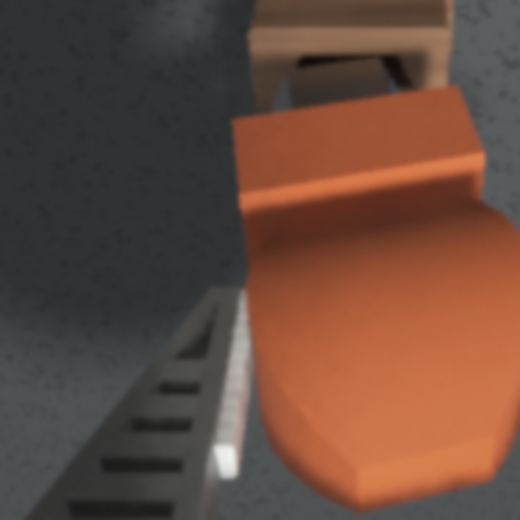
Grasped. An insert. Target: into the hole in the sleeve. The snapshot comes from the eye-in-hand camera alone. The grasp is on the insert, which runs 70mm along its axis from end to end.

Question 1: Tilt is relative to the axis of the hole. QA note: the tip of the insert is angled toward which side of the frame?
Left
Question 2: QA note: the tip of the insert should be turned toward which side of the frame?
Right
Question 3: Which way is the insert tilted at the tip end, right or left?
Left
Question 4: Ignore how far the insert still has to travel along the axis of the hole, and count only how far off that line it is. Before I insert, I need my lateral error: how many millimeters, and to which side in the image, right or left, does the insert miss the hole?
2.9 mm, left
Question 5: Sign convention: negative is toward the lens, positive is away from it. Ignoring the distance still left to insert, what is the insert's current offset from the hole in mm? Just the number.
-1.8
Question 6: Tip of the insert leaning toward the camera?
No
